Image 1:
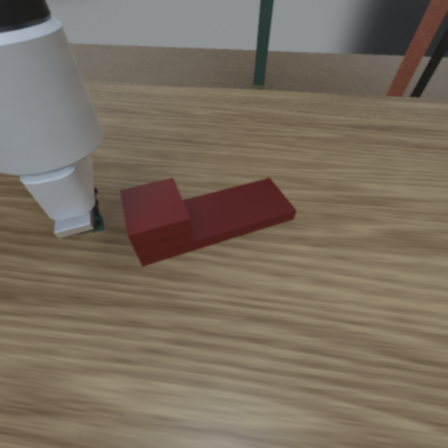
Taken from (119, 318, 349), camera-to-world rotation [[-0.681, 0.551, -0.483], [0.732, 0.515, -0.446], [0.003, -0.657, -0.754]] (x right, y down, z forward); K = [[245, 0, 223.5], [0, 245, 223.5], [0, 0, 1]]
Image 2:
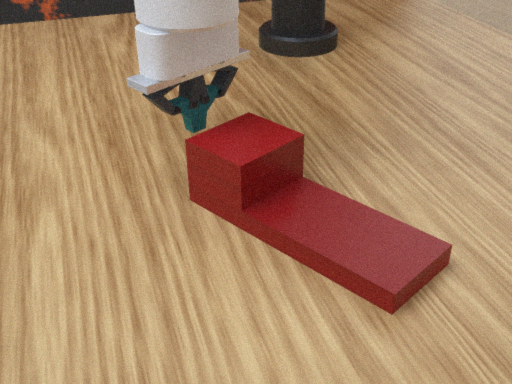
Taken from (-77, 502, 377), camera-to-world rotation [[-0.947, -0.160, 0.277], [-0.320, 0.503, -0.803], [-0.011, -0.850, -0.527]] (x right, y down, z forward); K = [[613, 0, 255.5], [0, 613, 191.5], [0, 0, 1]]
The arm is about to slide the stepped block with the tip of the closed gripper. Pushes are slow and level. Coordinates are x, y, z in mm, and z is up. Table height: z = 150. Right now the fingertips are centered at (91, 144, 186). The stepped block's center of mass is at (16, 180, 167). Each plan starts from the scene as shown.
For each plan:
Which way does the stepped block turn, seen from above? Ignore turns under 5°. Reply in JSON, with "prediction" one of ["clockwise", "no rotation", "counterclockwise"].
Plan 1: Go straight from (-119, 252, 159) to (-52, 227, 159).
{"prediction": "no rotation"}
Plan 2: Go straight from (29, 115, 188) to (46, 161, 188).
{"prediction": "counterclockwise"}
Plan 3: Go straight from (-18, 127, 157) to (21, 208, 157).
{"prediction": "clockwise"}
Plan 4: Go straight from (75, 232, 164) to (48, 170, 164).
{"prediction": "clockwise"}
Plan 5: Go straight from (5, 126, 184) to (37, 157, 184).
{"prediction": "counterclockwise"}
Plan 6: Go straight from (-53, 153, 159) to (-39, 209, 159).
{"prediction": "clockwise"}
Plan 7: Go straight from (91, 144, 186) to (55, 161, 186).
{"prediction": "no rotation"}
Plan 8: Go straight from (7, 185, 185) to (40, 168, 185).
{"prediction": "no rotation"}
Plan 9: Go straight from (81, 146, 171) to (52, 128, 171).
{"prediction": "clockwise"}
